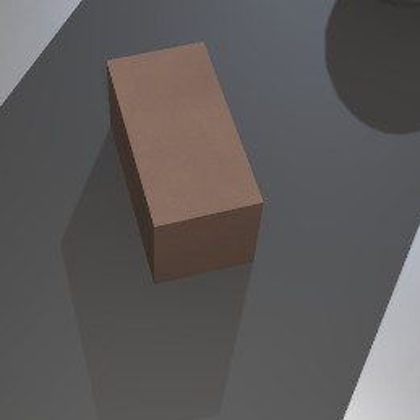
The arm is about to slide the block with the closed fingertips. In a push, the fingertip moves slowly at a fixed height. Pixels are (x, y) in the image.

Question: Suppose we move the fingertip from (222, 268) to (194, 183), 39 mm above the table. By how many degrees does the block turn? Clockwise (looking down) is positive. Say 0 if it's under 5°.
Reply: 0
